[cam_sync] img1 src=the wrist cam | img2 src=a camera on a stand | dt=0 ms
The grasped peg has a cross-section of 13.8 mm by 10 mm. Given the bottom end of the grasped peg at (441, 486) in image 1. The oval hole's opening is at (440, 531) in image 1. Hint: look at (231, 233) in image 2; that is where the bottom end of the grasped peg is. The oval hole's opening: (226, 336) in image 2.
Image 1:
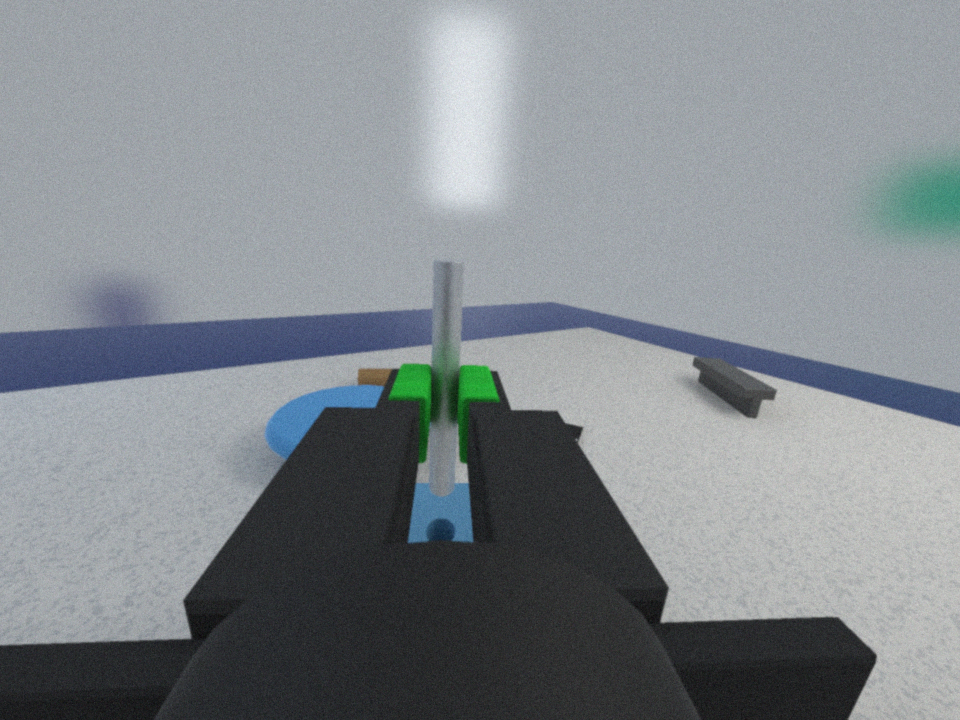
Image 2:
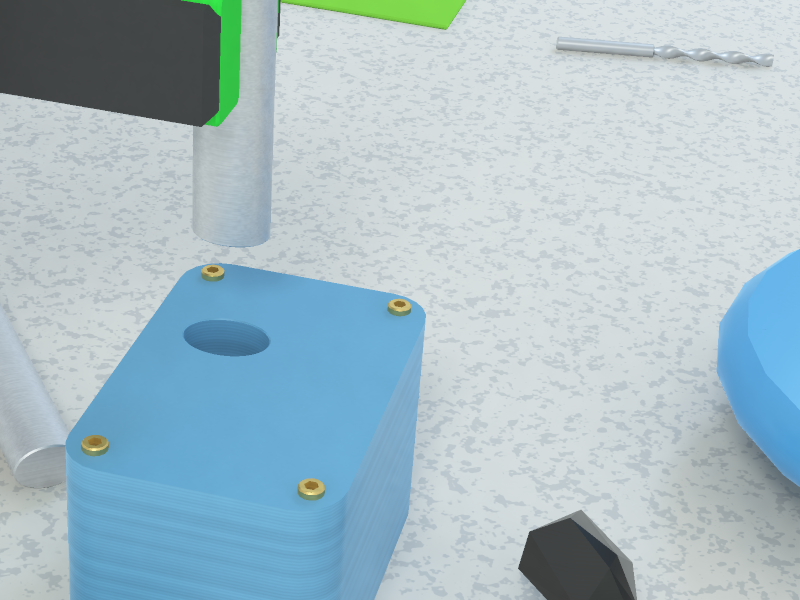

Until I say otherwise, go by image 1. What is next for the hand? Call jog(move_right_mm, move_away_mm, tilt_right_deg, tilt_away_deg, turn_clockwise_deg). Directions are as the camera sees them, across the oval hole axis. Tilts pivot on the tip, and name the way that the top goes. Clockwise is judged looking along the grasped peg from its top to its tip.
jog(0.0, -0.4, 0, 0, 0)
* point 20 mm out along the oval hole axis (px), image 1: (441, 489)
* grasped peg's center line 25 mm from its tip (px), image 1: (443, 428)
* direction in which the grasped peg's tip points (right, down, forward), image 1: [-0.06, 0.95, 0.30]
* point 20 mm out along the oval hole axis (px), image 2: (228, 239)
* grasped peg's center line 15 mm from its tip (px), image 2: (232, 155)
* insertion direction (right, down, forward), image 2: [-0.07, 0.86, 0.51]
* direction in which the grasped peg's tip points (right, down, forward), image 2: [-0.06, 0.86, 0.51]
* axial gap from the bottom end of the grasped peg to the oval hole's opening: 21.2 mm
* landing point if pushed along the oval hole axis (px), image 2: (228, 337)
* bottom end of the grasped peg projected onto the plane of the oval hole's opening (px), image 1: (440, 530)
